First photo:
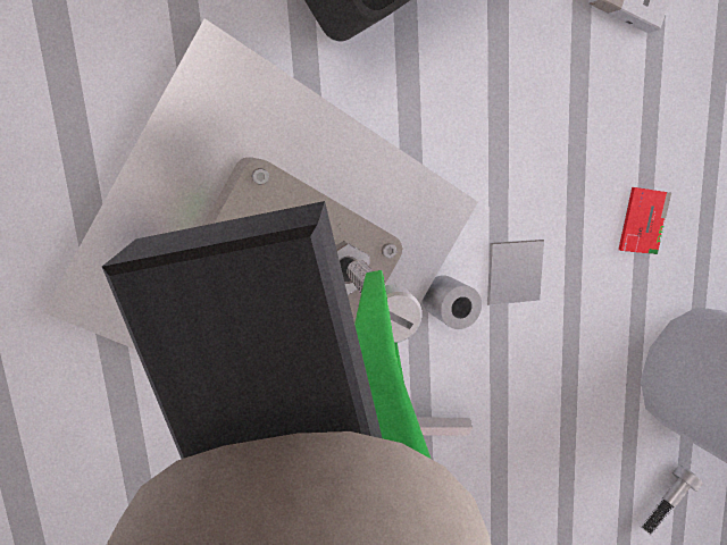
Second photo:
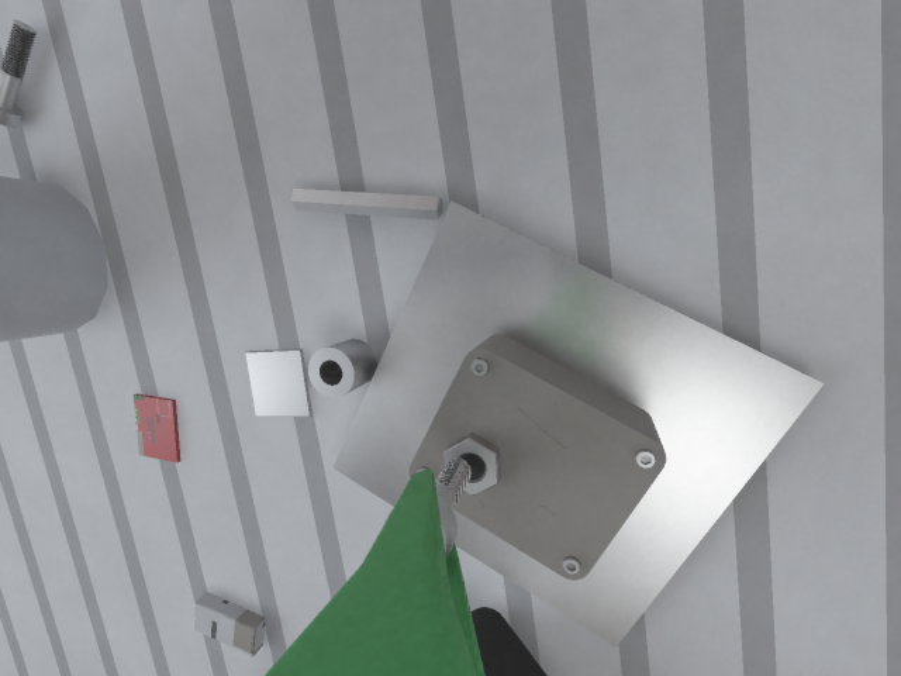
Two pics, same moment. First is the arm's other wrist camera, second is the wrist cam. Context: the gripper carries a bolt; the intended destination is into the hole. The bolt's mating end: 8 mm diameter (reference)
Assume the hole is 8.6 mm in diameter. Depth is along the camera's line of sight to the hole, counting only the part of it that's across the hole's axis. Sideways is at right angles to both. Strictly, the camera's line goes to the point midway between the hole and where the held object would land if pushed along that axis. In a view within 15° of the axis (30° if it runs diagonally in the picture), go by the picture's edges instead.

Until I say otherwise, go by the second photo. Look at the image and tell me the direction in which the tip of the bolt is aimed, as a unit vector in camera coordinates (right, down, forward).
[0.25, -0.10, 0.96]
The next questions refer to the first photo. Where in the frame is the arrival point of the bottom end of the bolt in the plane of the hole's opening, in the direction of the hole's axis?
[356, 269]
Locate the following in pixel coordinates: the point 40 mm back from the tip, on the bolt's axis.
[393, 314]
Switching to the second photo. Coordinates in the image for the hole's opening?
[470, 467]
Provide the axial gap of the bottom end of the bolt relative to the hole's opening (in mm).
2.0 mm
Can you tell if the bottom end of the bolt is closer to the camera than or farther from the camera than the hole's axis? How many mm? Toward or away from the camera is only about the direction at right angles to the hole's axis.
Farther, 1.8 mm
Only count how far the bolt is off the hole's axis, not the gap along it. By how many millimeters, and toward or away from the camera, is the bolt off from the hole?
1.8 mm away from the camera.
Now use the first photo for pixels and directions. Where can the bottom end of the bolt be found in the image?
[357, 270]
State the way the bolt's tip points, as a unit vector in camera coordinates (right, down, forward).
[-0.27, -0.31, 0.91]
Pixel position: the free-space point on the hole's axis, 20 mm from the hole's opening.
[365, 283]
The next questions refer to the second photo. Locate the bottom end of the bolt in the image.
[458, 470]
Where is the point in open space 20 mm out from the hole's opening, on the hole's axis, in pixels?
[452, 499]
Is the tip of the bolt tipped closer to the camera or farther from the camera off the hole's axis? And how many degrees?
Farther, 6°
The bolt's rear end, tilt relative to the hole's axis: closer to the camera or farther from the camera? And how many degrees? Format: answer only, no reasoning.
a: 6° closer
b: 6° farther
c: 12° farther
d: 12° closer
a
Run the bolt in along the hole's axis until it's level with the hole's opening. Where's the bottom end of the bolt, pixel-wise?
[460, 467]
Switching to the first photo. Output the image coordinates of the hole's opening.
[347, 270]
